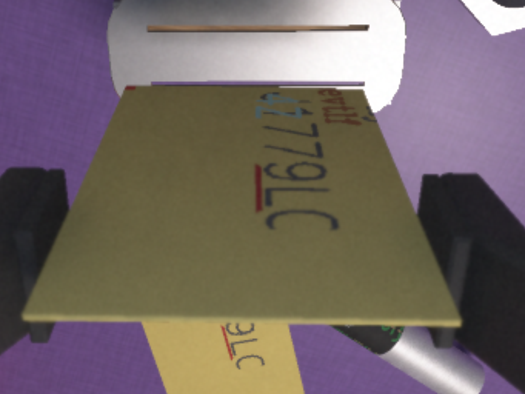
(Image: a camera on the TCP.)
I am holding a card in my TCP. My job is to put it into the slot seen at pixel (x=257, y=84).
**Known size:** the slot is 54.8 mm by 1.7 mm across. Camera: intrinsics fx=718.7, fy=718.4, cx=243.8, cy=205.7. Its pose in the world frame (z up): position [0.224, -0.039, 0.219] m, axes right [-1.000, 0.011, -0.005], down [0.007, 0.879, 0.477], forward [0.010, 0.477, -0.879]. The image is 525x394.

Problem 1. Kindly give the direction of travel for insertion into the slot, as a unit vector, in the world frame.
[0.00, 0.00, -1.00]
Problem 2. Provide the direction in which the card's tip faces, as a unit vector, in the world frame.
[0.00, 0.00, -1.00]
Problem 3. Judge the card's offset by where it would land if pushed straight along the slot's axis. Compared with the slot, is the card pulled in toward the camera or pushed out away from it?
Pulled in
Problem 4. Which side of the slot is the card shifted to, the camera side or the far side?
The camera side, 6 mm.
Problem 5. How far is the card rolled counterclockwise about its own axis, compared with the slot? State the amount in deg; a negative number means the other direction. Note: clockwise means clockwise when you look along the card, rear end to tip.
-1
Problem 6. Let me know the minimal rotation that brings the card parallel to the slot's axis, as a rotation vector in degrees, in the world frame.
[0, 0, 0]
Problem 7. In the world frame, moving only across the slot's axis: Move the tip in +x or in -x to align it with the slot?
-x
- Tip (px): [244, 88]
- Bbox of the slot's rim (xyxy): [153, 80, 362, 87]
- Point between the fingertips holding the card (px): [243, 222]
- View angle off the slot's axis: 19°
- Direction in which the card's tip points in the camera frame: [0.00, -0.48, 0.88]
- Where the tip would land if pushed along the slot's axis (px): [245, 62]
